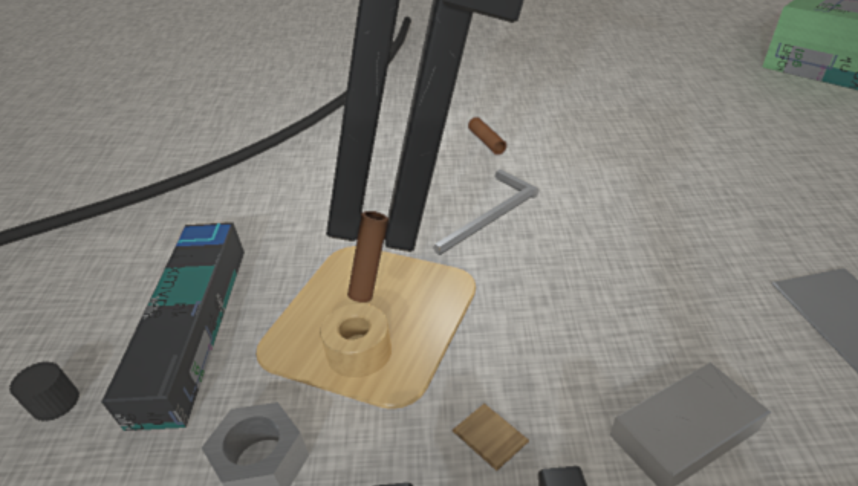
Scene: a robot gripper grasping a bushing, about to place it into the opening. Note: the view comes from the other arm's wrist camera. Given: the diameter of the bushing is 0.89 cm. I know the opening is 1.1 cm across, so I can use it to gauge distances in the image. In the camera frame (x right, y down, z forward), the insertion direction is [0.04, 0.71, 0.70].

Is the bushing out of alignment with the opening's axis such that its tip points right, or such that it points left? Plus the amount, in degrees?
left, 19.0 degrees
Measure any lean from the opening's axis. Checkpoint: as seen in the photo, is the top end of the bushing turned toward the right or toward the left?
right
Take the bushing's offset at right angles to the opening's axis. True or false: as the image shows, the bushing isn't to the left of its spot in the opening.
True
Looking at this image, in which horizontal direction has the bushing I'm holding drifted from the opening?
To the right.
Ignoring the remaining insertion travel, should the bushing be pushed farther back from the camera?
No.
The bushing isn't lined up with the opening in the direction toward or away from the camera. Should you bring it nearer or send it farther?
Nearer
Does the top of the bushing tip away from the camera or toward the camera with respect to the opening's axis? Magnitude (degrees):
away, 11.6 degrees
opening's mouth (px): (353, 326)
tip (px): (359, 296)
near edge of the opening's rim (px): (356, 338)
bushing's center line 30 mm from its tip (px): (374, 217)
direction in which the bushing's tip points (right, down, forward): [-0.23, 0.85, 0.47]
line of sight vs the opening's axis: 44.5 degrees
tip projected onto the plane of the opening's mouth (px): (362, 311)
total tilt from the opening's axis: 22.2 degrees
